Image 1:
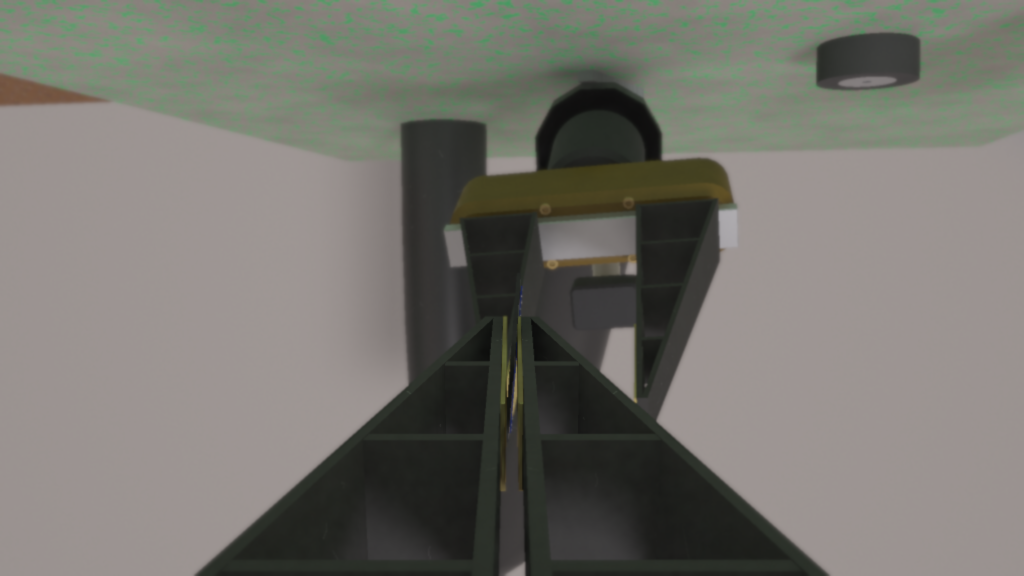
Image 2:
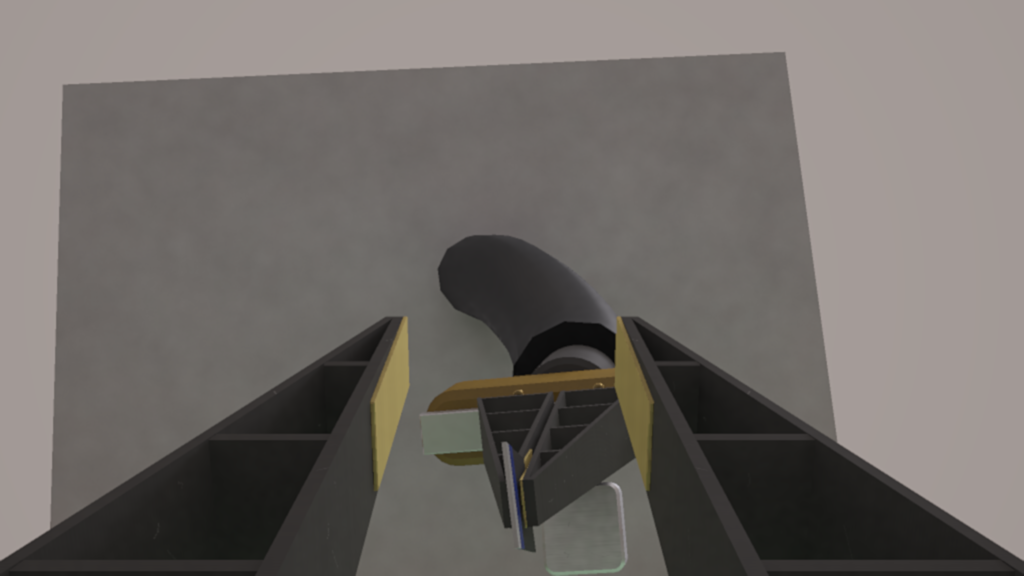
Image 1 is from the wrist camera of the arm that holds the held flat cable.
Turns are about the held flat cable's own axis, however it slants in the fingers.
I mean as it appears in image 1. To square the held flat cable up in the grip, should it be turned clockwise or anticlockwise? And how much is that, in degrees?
anticlockwise, 4°
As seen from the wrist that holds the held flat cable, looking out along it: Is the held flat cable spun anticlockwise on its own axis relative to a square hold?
no
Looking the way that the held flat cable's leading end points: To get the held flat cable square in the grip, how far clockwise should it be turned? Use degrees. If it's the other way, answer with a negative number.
-4
